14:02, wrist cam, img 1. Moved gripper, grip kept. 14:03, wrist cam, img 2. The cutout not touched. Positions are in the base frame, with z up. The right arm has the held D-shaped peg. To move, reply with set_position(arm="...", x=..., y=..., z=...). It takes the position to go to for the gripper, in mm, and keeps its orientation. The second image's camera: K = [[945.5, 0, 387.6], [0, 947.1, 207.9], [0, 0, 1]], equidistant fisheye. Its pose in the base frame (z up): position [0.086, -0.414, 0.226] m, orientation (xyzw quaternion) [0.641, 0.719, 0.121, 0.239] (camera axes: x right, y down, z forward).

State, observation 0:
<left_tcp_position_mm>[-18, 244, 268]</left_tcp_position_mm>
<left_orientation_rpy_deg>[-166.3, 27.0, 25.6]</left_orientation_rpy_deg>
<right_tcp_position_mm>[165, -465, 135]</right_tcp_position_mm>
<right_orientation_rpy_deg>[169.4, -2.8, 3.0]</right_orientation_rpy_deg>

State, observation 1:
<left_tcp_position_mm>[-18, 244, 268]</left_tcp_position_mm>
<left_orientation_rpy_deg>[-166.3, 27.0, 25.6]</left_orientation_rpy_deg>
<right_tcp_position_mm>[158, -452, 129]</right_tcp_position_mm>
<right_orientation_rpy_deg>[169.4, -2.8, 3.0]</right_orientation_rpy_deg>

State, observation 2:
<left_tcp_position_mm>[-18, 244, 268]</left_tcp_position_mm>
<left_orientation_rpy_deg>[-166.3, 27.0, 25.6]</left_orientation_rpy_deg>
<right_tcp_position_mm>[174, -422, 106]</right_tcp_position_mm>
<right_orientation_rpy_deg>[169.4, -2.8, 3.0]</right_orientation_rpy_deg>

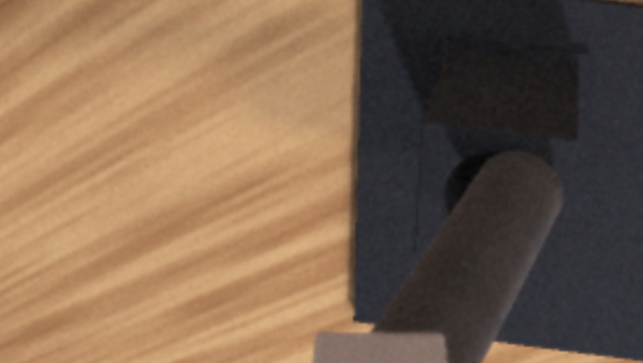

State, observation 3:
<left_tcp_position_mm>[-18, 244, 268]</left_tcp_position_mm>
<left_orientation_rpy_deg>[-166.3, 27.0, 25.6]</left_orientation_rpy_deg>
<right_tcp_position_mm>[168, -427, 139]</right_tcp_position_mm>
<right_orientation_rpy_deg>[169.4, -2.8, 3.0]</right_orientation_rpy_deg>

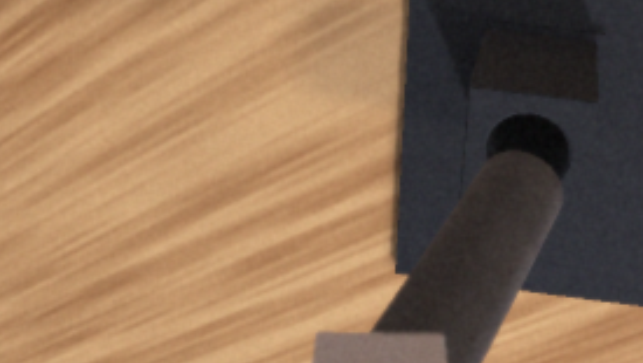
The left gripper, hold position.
set_position(arm="left", x=-18, y=244, z=268)
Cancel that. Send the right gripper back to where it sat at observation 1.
set_position(arm="right", x=158, y=-452, z=129)
